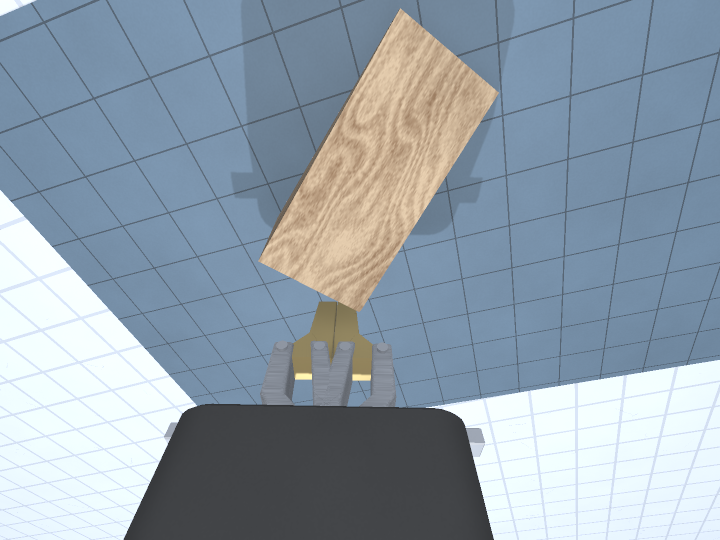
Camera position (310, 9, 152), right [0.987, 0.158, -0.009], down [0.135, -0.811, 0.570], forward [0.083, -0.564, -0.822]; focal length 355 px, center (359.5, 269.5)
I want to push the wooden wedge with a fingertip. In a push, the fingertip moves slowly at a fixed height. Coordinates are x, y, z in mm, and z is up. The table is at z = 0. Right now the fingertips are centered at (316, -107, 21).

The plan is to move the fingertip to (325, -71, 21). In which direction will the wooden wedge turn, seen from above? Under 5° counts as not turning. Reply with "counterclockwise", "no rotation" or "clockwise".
counterclockwise
